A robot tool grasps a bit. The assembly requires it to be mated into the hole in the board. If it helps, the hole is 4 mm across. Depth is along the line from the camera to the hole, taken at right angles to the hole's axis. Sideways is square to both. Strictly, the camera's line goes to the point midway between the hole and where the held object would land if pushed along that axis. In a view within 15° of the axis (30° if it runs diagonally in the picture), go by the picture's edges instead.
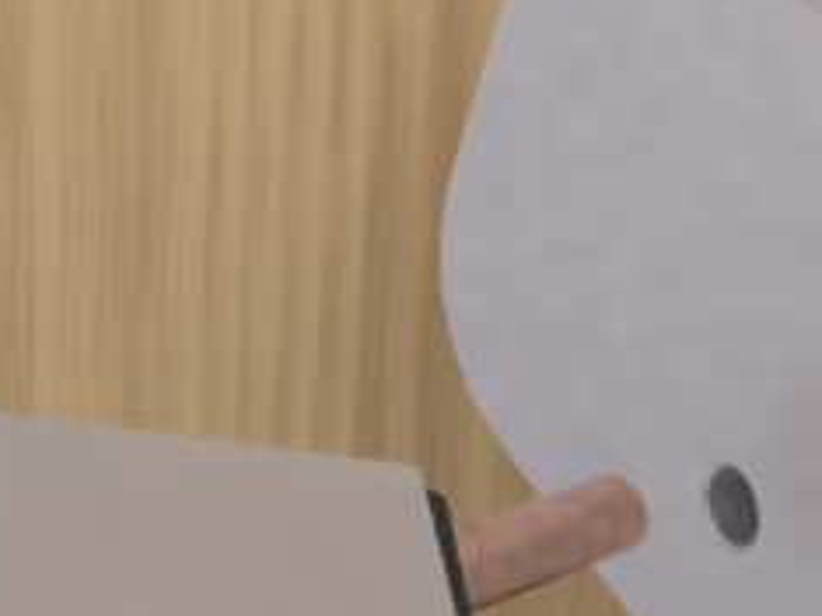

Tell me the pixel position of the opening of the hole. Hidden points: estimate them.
[729, 506]

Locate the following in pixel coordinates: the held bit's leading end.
[622, 509]

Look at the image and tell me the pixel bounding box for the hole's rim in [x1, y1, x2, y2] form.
[704, 467, 754, 546]

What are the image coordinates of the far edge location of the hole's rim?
[706, 511]

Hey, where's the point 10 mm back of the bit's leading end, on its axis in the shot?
[491, 560]

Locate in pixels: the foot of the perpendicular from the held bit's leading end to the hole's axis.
[627, 526]

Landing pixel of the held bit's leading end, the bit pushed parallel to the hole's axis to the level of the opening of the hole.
[724, 490]

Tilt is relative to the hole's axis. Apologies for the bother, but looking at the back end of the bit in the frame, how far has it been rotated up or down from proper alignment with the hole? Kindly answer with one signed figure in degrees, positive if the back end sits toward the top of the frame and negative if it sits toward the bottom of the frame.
-7°

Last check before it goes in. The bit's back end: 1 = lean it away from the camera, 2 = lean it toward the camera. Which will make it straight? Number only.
1

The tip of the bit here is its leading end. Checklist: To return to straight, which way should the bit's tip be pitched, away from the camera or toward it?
The tip should be pitched 13° toward the camera.

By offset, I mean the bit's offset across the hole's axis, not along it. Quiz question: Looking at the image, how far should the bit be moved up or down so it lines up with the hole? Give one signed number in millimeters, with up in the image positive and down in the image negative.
-0.8 mm

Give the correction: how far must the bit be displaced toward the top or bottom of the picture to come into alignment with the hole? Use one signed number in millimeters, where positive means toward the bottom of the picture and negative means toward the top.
+0.8 mm

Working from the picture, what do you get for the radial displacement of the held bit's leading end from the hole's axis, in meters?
0.0008 m
